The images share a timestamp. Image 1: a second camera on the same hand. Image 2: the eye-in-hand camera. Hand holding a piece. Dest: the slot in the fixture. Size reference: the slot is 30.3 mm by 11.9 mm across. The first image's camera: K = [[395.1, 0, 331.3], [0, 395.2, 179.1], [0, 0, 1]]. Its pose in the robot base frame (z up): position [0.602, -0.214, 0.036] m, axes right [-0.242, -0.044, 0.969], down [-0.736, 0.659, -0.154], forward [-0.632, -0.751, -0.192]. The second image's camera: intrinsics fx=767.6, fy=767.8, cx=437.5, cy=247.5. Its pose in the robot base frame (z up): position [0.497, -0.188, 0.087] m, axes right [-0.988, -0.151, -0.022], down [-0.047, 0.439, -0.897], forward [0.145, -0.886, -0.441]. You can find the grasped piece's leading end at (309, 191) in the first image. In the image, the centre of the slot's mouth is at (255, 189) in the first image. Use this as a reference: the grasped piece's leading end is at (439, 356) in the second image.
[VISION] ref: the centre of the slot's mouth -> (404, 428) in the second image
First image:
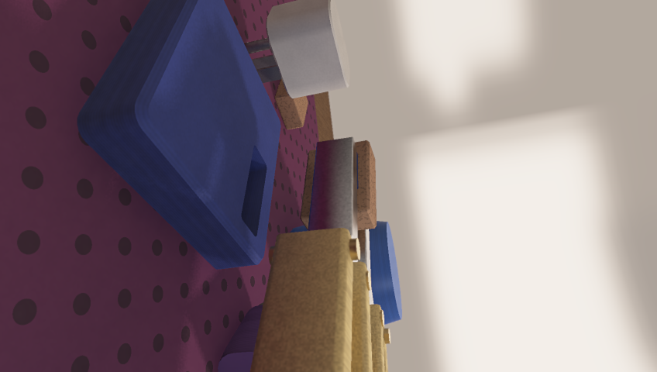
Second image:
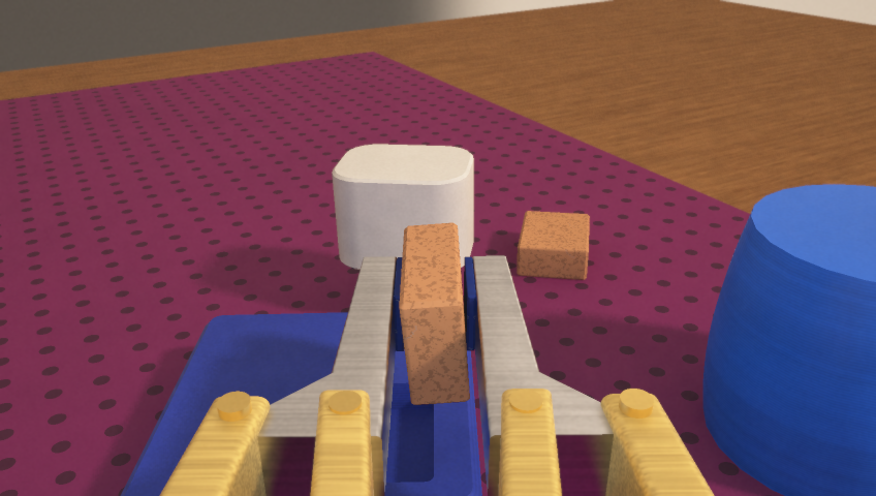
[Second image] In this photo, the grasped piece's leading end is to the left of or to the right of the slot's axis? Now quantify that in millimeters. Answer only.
Right, 7.6 mm
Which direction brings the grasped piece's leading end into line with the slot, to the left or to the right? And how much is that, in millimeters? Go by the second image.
Left, 7.6 mm
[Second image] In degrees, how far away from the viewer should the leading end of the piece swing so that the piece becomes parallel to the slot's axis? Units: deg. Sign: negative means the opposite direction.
-3
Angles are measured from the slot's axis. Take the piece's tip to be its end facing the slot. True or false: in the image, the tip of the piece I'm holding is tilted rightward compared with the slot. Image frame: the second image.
True
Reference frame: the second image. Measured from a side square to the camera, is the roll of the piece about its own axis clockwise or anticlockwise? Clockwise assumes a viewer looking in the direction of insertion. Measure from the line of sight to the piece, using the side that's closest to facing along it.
Clockwise
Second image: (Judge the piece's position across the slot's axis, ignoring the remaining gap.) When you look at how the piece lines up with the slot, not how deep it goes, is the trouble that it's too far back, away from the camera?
Yes
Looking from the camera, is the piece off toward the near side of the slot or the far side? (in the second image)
Far side
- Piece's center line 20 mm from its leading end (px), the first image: (367, 182)
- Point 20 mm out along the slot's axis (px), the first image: (314, 179)
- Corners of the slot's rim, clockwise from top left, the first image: (254, 143), (267, 166), (256, 238), (240, 217)
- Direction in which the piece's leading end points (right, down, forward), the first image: [-0.95, 0.15, 0.27]
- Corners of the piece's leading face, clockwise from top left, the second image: (417, 318), (460, 315), (466, 401), (415, 405)
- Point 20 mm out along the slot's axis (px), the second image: (399, 344)
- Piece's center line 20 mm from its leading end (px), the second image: (431, 267)
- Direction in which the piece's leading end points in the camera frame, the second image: [0.08, 0.87, 0.49]
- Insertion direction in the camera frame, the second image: [0.02, 0.90, 0.44]
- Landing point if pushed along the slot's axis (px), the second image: (441, 421)
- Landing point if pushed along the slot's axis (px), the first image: (264, 198)
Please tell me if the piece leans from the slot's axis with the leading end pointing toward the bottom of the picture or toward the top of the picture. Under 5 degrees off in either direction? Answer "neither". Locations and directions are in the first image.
neither
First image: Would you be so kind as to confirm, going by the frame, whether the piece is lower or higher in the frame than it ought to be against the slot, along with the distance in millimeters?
Lower, 3.6 mm
